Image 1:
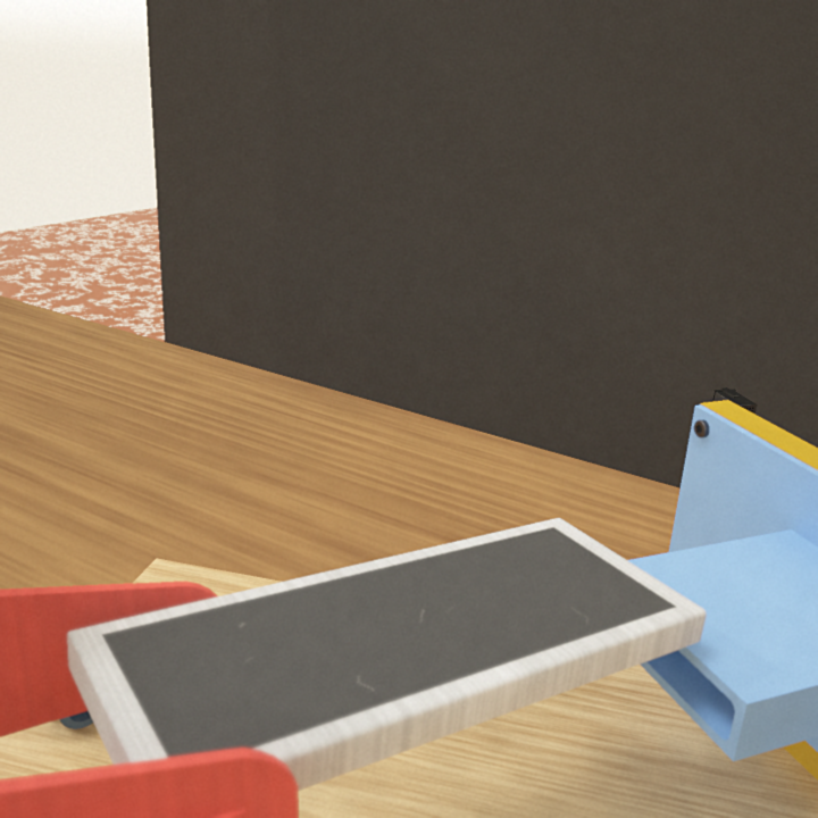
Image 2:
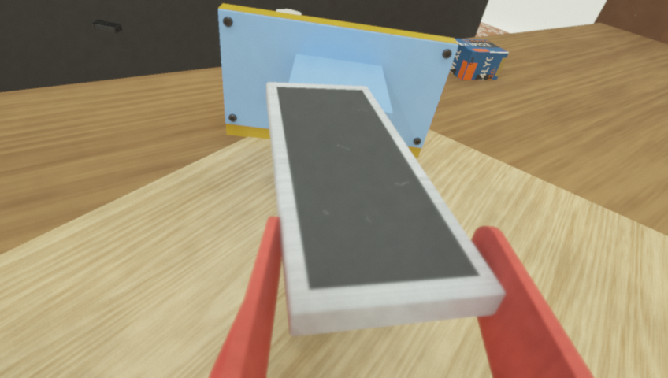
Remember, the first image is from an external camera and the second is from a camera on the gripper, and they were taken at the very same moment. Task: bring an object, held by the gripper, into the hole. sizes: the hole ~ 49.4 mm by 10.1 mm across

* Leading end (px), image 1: (623,575)
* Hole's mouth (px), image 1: (659,654)
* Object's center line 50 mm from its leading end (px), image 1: (448,626)
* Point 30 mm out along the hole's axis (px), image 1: (546,680)
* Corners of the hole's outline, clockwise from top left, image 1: (603,578), (736,705), (727,744), (598,612)
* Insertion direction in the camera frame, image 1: [0.93, -0.10, 0.36]
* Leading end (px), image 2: (317,92)
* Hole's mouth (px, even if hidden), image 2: (337,119)
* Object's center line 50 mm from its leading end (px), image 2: (338,147)
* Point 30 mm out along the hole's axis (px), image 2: (336,152)
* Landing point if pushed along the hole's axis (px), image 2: (318,88)
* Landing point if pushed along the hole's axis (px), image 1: (640,571)

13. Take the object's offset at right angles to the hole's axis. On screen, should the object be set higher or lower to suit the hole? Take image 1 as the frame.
lower

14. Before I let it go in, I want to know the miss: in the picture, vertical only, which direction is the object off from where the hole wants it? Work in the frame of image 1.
Up

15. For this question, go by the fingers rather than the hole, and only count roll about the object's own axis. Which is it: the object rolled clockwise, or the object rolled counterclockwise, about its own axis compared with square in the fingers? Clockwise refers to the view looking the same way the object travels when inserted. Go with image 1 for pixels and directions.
Clockwise

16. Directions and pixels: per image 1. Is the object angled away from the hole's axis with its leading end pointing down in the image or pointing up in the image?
Up

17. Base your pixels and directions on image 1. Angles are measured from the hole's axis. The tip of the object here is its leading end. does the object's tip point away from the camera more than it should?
yes

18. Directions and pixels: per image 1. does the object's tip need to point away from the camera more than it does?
no

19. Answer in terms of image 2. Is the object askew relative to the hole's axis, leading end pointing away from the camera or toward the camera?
Away

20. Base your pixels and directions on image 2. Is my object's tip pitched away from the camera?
Yes.
